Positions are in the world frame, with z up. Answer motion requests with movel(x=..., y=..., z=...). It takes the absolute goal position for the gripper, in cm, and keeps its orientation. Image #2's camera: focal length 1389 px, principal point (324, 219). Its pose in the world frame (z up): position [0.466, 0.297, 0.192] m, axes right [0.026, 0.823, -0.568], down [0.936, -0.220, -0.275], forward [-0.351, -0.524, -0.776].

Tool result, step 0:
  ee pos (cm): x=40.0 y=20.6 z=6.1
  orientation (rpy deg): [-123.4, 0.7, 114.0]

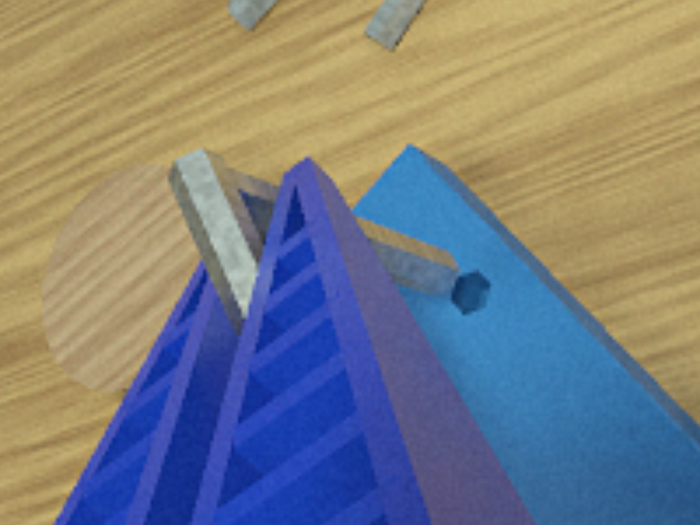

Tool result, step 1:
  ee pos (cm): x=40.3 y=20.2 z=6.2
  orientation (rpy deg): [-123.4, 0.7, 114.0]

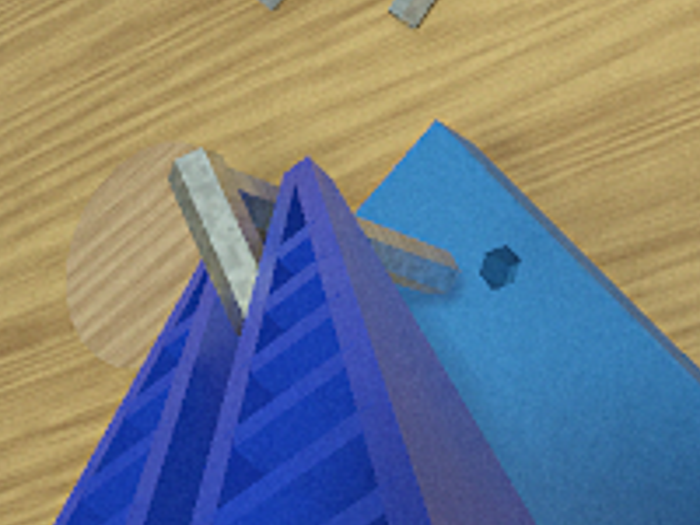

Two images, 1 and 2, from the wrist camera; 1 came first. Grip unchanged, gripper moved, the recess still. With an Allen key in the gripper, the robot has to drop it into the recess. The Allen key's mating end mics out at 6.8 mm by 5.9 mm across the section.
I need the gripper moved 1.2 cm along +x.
movel(x=41.5, y=20.2, z=6.2)
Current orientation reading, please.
[-123.4, 0.7, 114.0]
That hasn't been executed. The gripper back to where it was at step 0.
movel(x=40.0, y=20.6, z=6.1)
